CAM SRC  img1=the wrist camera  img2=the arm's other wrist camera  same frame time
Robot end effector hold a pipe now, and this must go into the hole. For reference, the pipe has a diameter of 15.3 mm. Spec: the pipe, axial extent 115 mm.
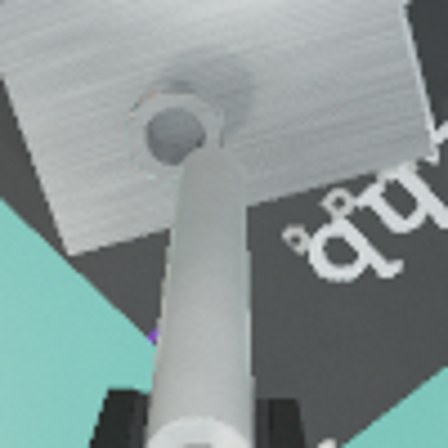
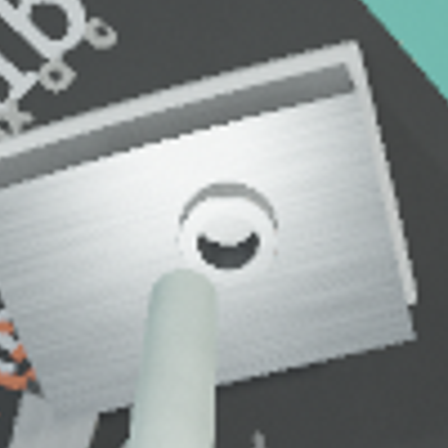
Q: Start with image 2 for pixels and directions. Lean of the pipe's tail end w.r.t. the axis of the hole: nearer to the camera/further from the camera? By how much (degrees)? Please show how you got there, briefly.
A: Tip at (184, 299)
50 mm back along its center line: (173, 422)
If it were straight, that would be at (176, 429)
The difference has a component of 6.6 px nearer to the camera
At about 4.44 px/mm, that's 6.6 / 4.44 = 1.5 mm
Its tail end leans asin(1.5 / 50) = 2° that way, so its tip points further from the camera
=> Nearer, 2°
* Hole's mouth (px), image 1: (175, 136)
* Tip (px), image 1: (211, 178)
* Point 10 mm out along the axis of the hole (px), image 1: (172, 147)
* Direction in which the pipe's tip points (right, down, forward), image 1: [0.02, -0.43, 0.90]
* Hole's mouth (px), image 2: (228, 242)
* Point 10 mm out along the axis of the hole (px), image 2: (228, 260)
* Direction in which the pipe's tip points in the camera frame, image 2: [0.06, -0.58, 0.81]
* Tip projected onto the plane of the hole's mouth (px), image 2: (187, 239)
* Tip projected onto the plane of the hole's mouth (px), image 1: (214, 139)
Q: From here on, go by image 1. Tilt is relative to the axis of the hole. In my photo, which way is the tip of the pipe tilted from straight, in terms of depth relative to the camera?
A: Toward the camera
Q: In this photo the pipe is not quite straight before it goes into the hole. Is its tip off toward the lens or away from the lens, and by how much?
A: Toward the lens, 2°
